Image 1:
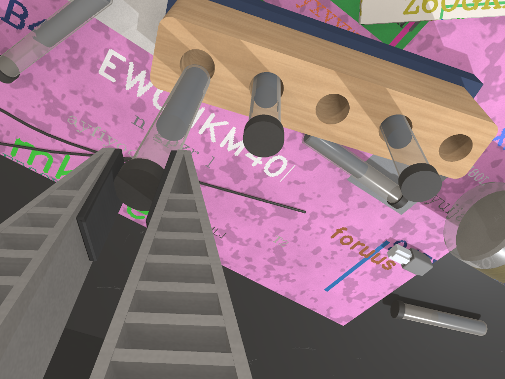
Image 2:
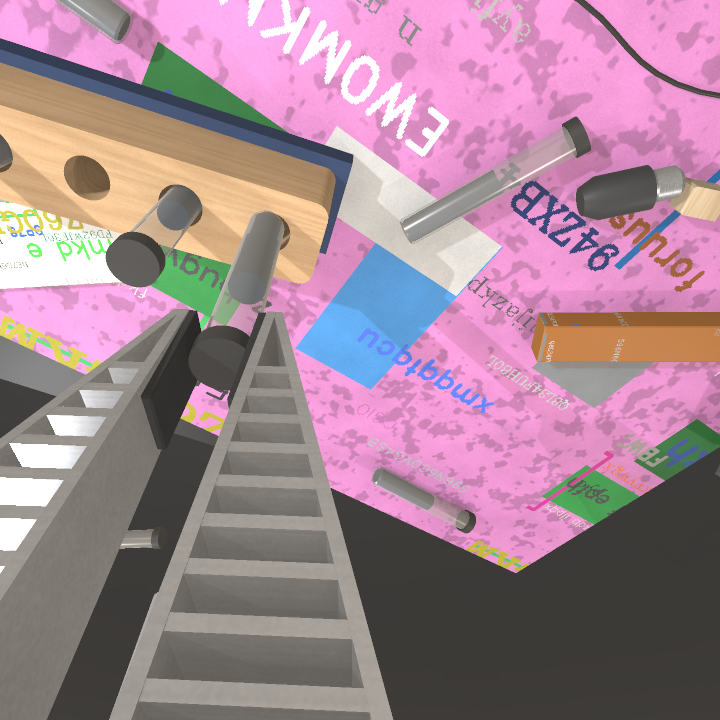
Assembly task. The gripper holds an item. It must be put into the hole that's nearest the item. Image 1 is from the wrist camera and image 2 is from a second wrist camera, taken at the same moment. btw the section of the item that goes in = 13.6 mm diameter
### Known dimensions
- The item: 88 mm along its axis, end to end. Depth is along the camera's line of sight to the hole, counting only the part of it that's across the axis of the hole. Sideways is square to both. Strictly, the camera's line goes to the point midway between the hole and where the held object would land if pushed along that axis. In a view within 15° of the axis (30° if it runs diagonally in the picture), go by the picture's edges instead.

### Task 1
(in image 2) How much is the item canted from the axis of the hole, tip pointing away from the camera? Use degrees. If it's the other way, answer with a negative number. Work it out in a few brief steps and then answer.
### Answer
Tip at [266, 226]
50 mm back along its center line: [246, 290]
If it were straight, that would be at [239, 290]
The difference has a component of 3.2 px closer to the camera
At about 2.75 px/mm, that's 3.2 / 2.75 = 1.2 mm
Its tail end leans asin(1.2 / 50) = 1° that way, so its tip points farther from the camera
Answer: 1
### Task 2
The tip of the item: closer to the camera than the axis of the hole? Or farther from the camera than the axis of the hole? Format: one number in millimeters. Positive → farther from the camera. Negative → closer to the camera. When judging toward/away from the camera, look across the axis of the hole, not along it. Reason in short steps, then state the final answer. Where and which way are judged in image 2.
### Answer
Image 2: tip at [266, 226], hole at [269, 232]
Image 1: tip at [196, 77], hole at [197, 66]
Let g be the gap along the axis, d the offset away from image 2's camera, and s the offset to the right in image 2
s ≈ -1.6 mm
In image 2 it looks -1.6 mm out along the axis: 0.43 g + 0.9 d + 0.01 s = -1.6
In image 1 it looks 4.6 mm out along the axis: 0.39 g - 0.92 d - 0.01 s = 4.6
Solving: g = 3.6 mm, d = -3.5 mm
Answer: -3.5
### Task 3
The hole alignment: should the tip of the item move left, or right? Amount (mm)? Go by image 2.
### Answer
1.6 mm right
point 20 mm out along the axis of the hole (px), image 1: [190, 83]
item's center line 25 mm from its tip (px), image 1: [184, 100]
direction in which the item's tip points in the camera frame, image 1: [0.09, -0.60, 0.79]
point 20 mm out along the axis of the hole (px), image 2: [260, 254]
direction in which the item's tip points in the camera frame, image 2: [-0.02, -0.59, 0.80]
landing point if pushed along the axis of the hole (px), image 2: [268, 223]
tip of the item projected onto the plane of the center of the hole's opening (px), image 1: [197, 74]
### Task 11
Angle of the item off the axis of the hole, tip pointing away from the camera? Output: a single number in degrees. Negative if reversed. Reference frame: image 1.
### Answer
-1
